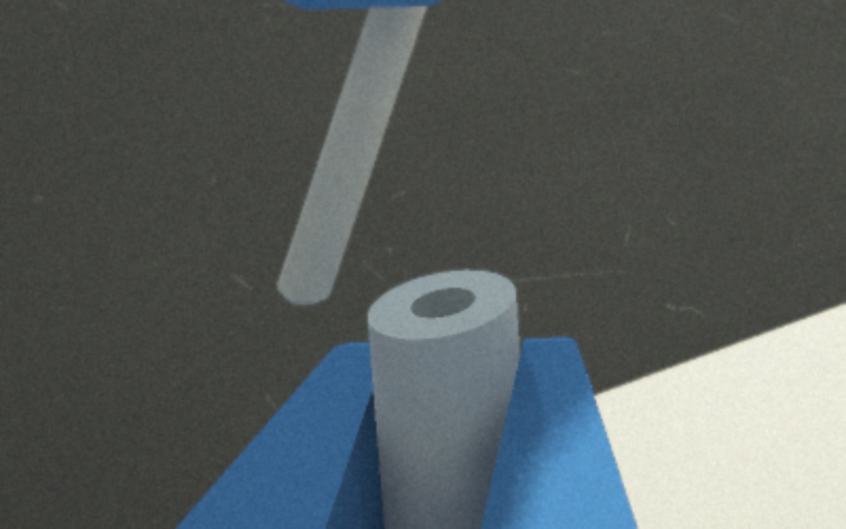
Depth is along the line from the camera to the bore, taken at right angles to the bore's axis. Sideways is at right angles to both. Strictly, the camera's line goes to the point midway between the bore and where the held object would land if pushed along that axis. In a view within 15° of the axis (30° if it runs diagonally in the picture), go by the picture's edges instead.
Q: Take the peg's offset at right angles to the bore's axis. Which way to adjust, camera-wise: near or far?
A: Far.
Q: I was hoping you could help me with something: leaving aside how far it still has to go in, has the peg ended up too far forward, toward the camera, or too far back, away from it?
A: forward
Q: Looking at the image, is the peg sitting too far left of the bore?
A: Yes
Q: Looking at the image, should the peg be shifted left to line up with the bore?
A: No
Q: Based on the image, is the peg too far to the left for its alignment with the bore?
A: Yes
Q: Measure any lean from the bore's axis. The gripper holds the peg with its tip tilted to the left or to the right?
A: The tip is tilted to the left.
